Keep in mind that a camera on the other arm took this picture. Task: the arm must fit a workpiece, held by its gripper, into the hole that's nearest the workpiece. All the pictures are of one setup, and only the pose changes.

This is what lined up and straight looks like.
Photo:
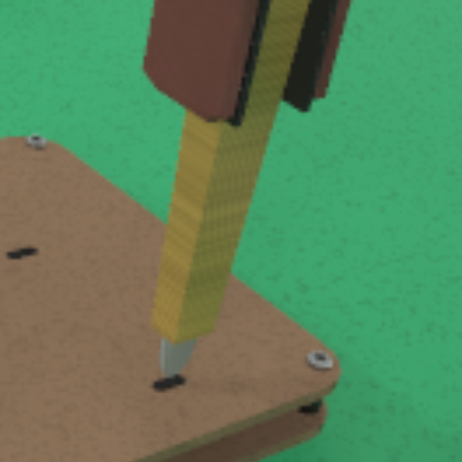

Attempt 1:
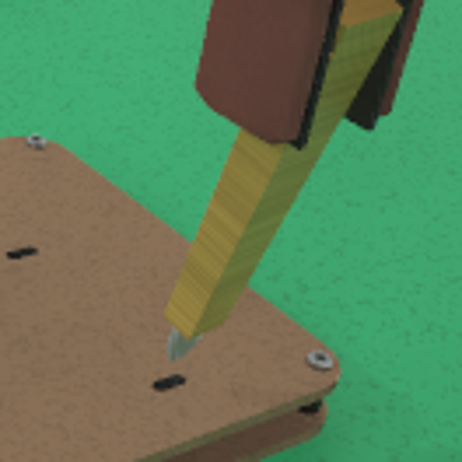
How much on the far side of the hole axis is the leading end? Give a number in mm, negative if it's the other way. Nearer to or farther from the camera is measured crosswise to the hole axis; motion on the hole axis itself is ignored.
-1.9
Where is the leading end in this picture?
(175, 357)
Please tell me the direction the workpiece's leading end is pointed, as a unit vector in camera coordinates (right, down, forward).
[-0.24, 0.68, 0.69]
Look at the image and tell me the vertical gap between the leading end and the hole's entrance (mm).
6.6 mm

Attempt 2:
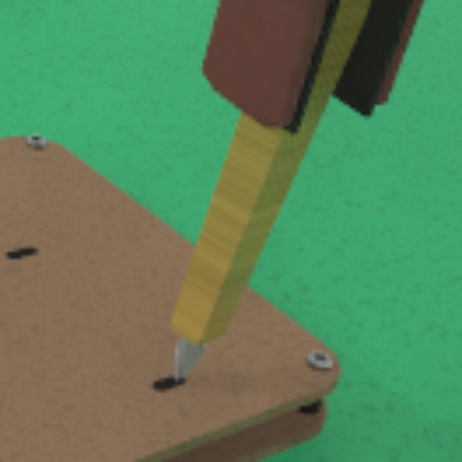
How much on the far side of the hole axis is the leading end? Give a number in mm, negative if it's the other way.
1.4
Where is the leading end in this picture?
(179, 376)
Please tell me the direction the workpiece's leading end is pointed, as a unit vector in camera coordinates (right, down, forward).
[-0.26, 0.84, 0.48]
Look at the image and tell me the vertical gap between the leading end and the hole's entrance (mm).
0.8 mm
